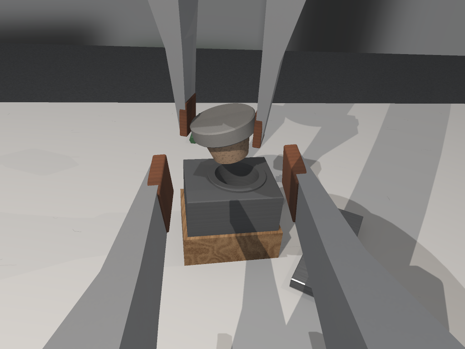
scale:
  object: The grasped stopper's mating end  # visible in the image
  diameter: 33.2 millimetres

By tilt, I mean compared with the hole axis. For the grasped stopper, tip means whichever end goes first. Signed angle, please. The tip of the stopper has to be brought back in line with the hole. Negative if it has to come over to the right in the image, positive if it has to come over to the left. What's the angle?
15°
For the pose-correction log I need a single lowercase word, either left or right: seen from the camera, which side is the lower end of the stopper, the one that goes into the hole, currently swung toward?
right
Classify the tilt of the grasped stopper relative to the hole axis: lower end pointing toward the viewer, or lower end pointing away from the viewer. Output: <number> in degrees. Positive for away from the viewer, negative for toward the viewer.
2
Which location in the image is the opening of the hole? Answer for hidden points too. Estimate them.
[237, 173]
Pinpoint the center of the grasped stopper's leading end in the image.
[231, 154]
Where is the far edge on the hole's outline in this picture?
[237, 162]
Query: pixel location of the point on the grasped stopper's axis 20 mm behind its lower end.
[225, 130]
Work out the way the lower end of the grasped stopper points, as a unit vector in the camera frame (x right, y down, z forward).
[0.21, 0.81, 0.55]
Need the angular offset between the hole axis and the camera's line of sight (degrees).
57
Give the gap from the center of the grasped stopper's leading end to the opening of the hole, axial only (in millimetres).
16
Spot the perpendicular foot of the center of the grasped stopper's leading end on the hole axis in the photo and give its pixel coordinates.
[238, 155]
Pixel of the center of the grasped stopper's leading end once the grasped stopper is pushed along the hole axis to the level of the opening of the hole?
[229, 172]
